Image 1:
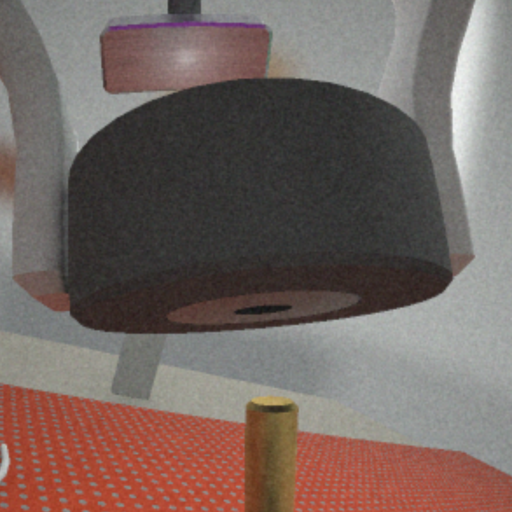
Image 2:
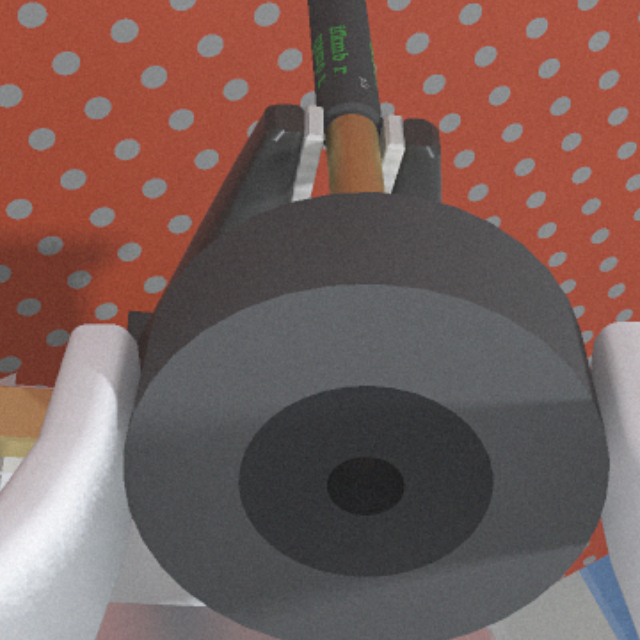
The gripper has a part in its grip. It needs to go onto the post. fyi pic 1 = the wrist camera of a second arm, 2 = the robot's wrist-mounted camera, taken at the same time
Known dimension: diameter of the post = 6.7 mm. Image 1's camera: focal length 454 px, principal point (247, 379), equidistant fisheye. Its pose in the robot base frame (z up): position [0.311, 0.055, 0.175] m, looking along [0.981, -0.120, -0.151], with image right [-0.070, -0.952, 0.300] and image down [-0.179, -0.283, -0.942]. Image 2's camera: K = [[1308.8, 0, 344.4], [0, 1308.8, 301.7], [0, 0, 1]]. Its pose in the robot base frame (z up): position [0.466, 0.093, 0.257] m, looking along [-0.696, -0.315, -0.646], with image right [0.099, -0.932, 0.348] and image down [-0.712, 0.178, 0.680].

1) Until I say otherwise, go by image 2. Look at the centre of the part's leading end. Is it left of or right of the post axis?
left
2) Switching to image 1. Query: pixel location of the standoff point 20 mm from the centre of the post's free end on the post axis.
(274, 238)
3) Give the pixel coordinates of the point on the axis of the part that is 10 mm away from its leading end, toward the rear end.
(255, 231)
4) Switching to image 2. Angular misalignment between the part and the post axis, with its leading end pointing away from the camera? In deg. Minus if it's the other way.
11
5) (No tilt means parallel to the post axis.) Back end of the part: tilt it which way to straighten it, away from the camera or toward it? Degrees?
Away from the camera, 11°
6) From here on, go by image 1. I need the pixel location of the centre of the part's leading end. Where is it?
(263, 310)
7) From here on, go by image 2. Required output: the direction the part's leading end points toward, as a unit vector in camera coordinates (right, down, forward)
[0.01, -0.56, 0.83]
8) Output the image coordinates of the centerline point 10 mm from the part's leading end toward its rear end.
(365, 441)
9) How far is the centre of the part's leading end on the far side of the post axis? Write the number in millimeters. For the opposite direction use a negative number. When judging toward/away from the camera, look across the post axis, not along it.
-0.2
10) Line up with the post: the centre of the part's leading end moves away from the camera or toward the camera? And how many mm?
away, 0.2 mm
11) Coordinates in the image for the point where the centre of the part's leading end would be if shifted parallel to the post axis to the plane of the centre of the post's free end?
(357, 302)
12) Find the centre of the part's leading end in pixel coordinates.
(365, 378)
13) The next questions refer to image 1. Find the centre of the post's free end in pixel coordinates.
(272, 400)
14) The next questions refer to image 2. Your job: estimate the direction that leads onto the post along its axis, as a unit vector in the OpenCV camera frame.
[-0.06, -0.70, 0.71]
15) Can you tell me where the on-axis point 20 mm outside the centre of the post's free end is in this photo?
(385, 444)
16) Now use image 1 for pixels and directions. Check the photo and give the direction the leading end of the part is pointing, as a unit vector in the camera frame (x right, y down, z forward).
[0.09, 1.00, 0.01]
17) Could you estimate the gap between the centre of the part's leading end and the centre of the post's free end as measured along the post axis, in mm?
11.2 mm
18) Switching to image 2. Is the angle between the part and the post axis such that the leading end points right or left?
right
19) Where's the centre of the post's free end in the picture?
(369, 302)
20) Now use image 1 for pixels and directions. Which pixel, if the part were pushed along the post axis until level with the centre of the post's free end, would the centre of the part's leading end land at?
(261, 400)
